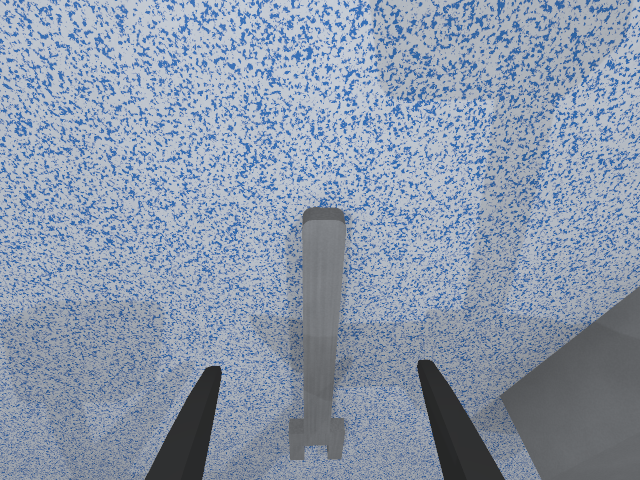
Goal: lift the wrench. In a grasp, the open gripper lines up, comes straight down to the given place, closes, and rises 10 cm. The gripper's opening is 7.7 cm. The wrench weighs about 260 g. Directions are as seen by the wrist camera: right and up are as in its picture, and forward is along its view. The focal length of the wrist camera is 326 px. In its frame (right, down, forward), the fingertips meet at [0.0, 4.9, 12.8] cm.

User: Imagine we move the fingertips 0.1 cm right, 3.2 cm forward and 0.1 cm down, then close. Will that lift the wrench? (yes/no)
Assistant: yes

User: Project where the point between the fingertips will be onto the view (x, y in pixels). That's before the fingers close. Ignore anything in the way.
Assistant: [321, 343]

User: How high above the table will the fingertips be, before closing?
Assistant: 0.7 cm

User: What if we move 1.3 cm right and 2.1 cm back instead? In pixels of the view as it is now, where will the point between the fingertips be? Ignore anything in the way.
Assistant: [360, 391]

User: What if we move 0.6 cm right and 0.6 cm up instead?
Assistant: [334, 350]

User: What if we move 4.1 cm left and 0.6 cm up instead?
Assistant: [213, 349]

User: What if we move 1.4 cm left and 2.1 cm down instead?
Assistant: [283, 419]

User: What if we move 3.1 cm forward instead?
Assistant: [319, 341]
